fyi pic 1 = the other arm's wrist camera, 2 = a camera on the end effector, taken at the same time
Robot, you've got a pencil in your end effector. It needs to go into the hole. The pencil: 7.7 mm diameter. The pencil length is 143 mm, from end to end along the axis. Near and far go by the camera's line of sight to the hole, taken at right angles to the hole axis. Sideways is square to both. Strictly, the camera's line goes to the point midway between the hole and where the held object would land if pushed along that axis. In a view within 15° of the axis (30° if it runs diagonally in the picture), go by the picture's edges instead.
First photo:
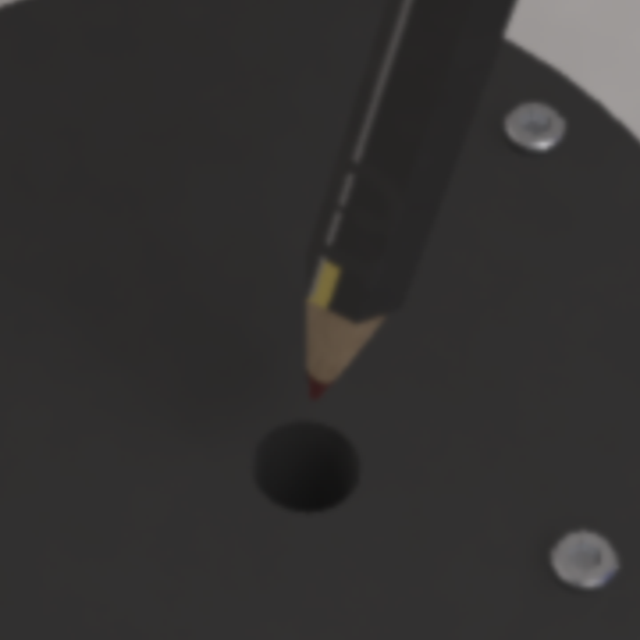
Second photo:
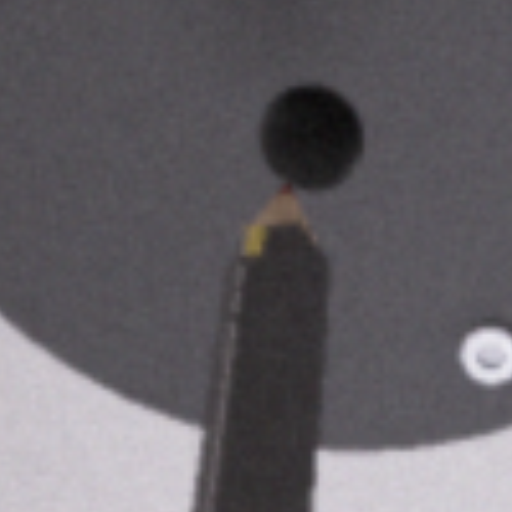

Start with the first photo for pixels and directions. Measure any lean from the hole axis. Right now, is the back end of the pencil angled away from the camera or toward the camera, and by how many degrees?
Away from the camera, 4.6 degrees
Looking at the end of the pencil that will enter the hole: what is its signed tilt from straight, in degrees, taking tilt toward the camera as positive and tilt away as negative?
4.6°
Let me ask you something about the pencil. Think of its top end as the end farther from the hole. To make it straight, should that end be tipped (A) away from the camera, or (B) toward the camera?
B
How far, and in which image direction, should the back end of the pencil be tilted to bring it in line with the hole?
8.5° to the left
